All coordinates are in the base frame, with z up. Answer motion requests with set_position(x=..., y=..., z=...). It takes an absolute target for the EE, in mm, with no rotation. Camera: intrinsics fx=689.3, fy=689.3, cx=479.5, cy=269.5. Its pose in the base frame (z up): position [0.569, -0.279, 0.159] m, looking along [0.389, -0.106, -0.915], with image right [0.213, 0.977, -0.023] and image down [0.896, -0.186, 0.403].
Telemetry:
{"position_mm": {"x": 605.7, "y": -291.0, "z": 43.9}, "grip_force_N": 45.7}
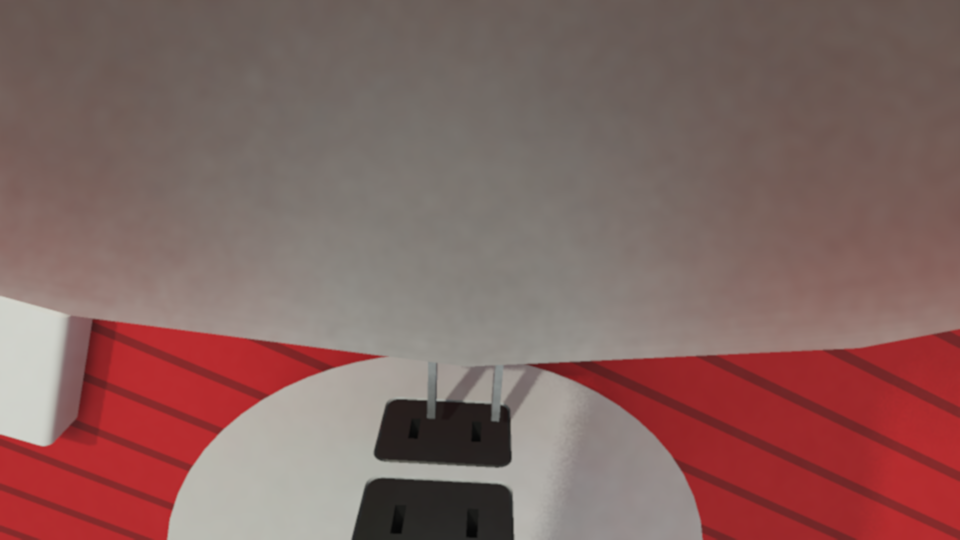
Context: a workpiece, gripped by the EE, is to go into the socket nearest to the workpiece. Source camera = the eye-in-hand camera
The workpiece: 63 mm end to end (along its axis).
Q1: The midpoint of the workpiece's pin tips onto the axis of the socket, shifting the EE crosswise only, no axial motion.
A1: set_position(x=604.8, y=-294.4, z=43.6)

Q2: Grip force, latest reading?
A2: 45.7 N
